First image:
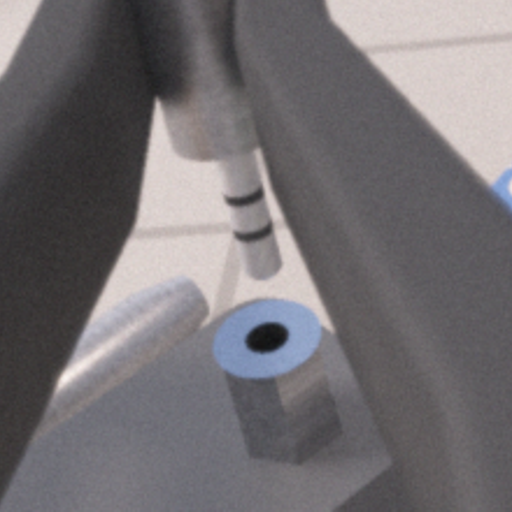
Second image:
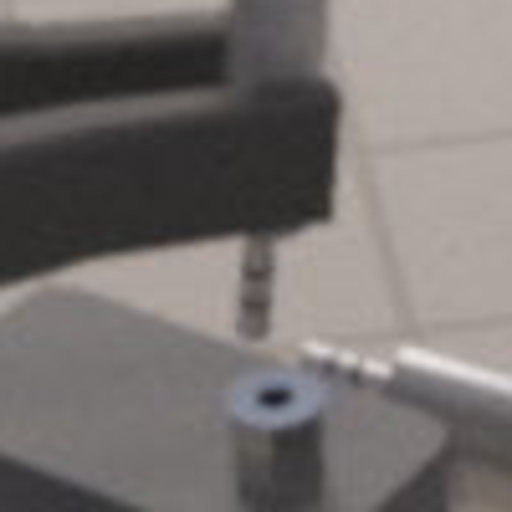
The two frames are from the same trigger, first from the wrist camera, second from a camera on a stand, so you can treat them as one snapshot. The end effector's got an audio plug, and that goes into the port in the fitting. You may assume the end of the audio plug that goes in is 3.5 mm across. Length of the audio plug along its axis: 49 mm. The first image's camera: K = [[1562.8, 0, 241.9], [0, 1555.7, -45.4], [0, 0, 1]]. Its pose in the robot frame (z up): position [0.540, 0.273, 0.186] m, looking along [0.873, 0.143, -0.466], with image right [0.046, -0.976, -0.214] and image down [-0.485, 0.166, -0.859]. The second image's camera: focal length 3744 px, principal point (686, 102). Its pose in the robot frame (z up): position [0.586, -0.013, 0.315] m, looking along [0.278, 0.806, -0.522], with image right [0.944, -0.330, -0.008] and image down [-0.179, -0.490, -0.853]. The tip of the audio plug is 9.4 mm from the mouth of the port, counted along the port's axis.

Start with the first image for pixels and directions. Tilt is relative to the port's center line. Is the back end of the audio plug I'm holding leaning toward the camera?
No.

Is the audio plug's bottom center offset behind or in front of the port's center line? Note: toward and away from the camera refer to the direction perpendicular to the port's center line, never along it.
in front

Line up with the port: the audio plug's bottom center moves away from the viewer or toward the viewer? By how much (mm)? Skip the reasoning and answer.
2.5 mm away

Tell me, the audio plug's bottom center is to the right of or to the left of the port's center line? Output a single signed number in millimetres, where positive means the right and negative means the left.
1.3
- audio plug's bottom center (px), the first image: (264, 272)
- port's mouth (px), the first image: (267, 338)
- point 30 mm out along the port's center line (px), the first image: (191, 68)
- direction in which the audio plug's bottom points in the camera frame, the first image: [0.22, 0.92, 0.33]
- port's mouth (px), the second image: (275, 397)
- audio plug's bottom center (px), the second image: (252, 336)
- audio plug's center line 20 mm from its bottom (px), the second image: (266, 163)
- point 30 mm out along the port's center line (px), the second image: (255, 150)
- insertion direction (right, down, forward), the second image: [0.01, 0.85, 0.52]
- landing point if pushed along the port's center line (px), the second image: (258, 411)
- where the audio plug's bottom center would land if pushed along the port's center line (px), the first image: (286, 352)

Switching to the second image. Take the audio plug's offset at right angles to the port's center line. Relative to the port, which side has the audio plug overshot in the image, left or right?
Left
